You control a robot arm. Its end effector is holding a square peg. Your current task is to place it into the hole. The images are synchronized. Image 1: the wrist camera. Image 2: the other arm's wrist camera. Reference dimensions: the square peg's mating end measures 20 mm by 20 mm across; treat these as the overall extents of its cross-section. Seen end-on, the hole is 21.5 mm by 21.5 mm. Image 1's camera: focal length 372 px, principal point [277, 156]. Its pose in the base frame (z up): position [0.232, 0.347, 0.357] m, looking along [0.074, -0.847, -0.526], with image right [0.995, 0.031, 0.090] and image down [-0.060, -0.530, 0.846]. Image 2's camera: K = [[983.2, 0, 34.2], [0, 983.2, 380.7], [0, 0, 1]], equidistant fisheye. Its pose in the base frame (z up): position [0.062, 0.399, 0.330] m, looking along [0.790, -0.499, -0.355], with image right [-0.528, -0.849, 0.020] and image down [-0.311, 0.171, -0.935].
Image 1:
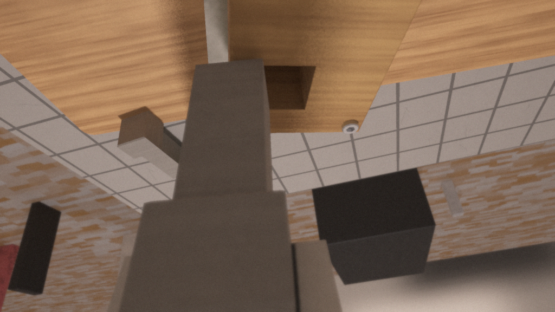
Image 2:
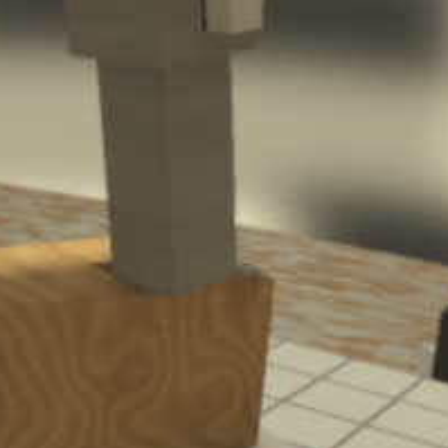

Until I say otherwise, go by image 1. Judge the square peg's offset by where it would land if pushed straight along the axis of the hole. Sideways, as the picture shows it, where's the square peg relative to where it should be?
Too far left
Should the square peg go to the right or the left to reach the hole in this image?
The right
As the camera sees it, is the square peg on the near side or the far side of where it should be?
the near side
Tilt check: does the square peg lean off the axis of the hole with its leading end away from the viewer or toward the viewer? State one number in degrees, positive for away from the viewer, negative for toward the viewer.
10
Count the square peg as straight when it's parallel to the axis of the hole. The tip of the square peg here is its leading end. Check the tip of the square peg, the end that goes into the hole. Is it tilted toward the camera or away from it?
Away from it
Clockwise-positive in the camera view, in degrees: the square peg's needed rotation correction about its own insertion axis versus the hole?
10°
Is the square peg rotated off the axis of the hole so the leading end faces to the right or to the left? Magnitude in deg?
Right, 2 degrees
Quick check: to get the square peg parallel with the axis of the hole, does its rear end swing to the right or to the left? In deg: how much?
Right, 2 degrees
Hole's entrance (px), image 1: [278, 89]
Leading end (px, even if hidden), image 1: [234, 86]
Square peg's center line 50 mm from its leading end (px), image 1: [227, 223]
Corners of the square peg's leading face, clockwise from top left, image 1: [198, 65], [260, 59], [267, 106], [212, 111]
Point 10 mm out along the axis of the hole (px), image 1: [281, 112]
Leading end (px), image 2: [174, 276]
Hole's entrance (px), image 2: [150, 269]
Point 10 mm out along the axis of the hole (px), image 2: [152, 229]
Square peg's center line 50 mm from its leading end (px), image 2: [163, 59]
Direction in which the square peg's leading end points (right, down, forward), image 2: [0.09, 0.88, 0.47]
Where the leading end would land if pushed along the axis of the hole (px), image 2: [173, 285]
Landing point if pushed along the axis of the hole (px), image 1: [234, 81]
